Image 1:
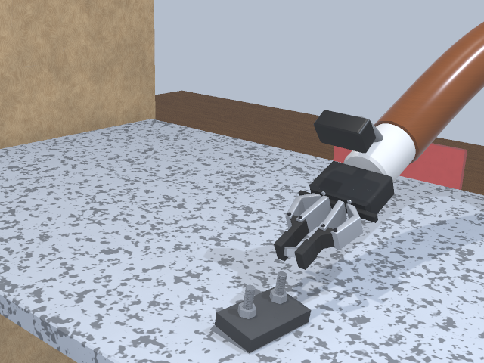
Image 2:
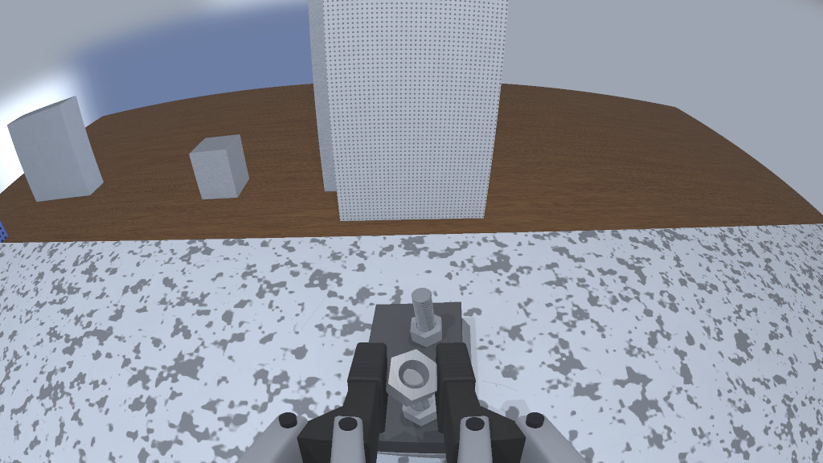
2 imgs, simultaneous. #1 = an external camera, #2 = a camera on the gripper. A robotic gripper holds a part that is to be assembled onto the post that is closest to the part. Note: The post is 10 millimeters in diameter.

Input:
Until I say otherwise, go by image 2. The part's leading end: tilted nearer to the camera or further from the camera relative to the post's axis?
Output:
further
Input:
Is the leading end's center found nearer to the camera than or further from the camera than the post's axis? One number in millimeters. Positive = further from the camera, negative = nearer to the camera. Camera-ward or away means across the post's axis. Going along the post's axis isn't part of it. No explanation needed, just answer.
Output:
-13.0
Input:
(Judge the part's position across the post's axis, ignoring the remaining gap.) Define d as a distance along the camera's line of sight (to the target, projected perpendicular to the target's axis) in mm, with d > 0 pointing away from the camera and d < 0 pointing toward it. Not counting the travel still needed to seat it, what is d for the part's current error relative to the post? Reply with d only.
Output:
-13.0
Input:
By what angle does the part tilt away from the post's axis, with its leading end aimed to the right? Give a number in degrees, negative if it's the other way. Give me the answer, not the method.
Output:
-16
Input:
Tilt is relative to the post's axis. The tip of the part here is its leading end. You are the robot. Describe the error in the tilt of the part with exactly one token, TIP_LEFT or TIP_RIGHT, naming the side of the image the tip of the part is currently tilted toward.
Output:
TIP_LEFT
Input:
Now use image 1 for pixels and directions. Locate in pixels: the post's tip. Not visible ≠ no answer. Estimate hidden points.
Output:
(282,273)
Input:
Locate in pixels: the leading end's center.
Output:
(293,255)
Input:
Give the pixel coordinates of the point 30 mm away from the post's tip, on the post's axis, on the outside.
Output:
(287,248)
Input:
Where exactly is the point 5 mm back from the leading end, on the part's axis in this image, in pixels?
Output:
(293,251)
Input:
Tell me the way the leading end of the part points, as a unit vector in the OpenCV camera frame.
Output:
[-0.02, 1.00, 0.05]
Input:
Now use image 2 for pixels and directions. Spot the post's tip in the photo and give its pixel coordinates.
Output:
(414,375)
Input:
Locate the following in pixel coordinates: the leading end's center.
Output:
(409,382)
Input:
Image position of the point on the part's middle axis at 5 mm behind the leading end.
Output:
(411,377)
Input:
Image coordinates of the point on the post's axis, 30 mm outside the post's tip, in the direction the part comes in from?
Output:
(404,329)
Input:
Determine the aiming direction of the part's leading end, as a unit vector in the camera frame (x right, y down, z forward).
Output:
[-0.20, 0.66, 0.72]
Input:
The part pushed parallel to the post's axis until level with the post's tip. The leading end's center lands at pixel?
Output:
(414,403)
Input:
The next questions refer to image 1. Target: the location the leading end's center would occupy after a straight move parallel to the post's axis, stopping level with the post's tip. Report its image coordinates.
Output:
(290,269)
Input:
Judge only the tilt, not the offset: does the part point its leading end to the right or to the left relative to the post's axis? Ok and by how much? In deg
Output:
9° right
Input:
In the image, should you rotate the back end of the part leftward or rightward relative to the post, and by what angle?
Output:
Rightward, 9°
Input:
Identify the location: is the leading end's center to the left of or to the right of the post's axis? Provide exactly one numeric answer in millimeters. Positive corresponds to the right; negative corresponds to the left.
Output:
7.2
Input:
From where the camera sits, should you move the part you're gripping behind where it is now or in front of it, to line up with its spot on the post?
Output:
In front
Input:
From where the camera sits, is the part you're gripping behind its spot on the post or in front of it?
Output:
Behind
